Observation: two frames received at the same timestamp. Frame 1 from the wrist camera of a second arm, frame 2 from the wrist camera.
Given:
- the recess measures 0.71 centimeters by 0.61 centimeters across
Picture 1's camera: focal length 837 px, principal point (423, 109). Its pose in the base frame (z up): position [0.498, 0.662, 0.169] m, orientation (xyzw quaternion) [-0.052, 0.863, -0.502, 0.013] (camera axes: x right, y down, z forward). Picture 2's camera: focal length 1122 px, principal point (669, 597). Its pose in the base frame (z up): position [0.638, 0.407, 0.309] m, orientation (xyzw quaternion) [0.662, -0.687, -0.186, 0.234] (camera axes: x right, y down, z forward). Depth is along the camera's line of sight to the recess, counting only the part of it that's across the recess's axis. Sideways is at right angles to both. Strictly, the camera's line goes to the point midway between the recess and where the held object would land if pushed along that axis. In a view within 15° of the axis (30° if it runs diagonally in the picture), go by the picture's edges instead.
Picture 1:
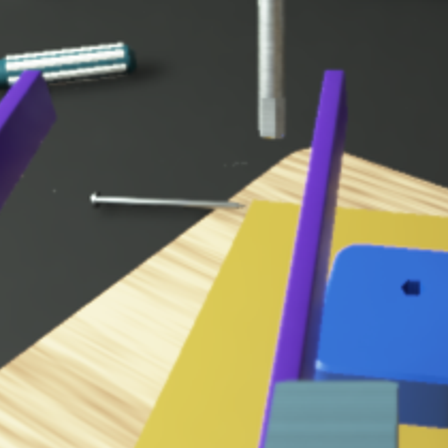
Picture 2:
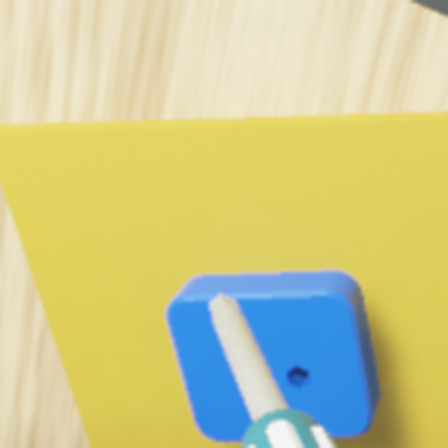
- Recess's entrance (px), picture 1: (413, 287)
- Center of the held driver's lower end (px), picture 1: (272, 136)
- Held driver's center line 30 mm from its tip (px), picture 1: (271, 15)
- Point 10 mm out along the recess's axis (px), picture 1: (414, 259)
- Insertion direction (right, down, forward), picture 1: [-0.03, 0.87, 0.49]
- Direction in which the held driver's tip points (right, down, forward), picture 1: [-0.03, 0.99, 0.15]
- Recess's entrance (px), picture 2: (298, 377)
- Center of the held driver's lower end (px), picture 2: (223, 307)
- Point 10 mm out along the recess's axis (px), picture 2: (291, 392)
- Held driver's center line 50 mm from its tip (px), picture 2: (256, 381)
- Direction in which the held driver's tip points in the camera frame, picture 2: [-0.43, -0.48, 0.77]
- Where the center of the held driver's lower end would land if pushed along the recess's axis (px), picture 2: (268, 245)
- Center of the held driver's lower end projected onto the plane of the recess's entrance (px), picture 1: (281, 276)
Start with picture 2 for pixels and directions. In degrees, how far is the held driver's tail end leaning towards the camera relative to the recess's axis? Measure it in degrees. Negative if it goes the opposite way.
15
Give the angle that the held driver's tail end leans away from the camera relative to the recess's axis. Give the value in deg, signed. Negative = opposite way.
-15
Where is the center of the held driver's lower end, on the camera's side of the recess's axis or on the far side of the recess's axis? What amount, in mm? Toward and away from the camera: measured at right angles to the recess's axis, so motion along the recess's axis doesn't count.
Camera's side, 28.5 mm
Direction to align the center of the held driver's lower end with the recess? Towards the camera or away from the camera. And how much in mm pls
Away, 28.5 mm
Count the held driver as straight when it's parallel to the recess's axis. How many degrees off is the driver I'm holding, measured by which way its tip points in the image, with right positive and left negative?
-15°
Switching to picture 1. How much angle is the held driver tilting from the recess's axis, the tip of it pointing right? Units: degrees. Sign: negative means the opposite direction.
-2
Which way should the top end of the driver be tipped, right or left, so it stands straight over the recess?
It should be tipped left.
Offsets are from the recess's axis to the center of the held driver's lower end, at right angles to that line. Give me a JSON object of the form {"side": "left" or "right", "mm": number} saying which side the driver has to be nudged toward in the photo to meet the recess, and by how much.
{"side": "right", "mm": 35.8}
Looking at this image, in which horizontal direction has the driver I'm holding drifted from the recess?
To the left.
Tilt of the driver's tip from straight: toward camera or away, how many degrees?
Toward, 21°
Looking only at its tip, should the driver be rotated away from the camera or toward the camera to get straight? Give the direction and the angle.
Away from the camera, 21°
